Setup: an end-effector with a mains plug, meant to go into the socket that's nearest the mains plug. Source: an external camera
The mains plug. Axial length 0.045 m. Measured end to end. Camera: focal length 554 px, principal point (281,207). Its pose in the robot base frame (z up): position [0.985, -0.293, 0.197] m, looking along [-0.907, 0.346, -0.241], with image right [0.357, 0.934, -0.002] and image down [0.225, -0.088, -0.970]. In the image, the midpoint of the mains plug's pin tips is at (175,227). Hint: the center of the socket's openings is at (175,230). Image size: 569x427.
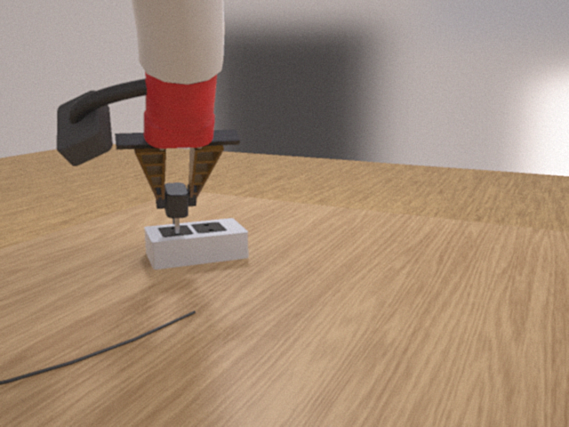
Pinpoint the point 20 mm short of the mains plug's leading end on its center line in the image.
(175,210)
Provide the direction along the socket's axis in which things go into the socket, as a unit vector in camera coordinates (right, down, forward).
[0.00, 0.97, 0.24]
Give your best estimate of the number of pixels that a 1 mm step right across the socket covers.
0.9
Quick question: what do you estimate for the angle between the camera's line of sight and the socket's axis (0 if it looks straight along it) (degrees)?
74
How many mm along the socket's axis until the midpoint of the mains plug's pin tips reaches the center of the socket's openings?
4.4 mm
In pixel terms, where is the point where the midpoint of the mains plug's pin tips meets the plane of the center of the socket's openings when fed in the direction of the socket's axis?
(175,231)
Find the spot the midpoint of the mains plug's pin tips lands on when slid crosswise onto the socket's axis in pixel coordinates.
(175,226)
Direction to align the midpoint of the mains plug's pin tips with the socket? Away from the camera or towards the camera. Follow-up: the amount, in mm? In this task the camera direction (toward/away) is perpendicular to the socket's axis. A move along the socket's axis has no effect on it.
Can't tell exactly from this view: somewhere between 5.0 mm towards and 11.0 mm away. A closer look or another angle would help.
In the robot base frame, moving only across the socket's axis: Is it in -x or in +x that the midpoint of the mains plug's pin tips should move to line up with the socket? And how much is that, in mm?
Hard to tell from this view: somewhere between 11.0 mm -x and 4.0 mm +x. I'd look again from closer, or from another side.
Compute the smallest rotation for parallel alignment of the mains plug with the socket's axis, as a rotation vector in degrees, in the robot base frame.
[1, -10, 0]
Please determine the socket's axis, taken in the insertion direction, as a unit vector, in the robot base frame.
[0.00, 0.00, -1.00]
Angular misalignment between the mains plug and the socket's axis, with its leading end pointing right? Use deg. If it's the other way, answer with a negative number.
-3
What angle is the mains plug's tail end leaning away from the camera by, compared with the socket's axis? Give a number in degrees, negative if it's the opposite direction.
-10
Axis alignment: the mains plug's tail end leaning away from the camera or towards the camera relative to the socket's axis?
towards
